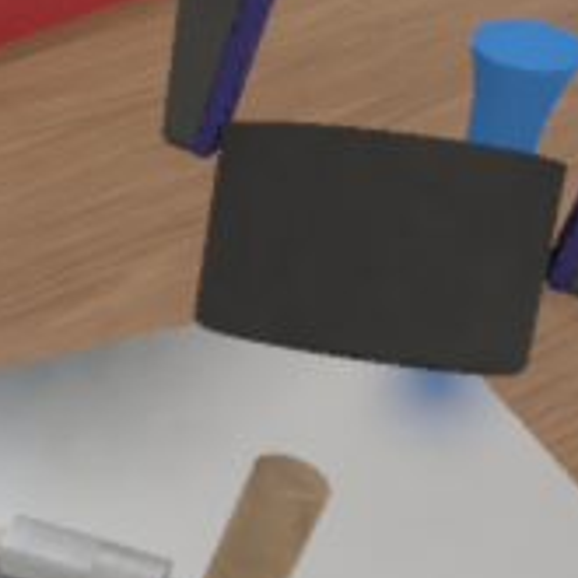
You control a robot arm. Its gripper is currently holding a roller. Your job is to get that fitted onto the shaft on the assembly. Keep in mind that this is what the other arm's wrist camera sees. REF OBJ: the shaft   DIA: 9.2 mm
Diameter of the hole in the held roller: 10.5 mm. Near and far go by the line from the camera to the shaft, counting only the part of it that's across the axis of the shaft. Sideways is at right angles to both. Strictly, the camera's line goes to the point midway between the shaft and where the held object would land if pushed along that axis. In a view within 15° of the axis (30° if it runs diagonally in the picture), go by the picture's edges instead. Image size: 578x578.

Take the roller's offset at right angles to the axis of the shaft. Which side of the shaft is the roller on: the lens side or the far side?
the far side
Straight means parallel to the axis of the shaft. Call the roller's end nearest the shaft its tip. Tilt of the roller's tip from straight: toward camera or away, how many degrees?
Toward, 15°
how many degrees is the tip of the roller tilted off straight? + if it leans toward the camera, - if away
+15°
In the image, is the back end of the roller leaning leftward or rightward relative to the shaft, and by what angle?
Leftward, 15°
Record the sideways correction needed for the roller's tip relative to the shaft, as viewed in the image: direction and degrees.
Left, 15°
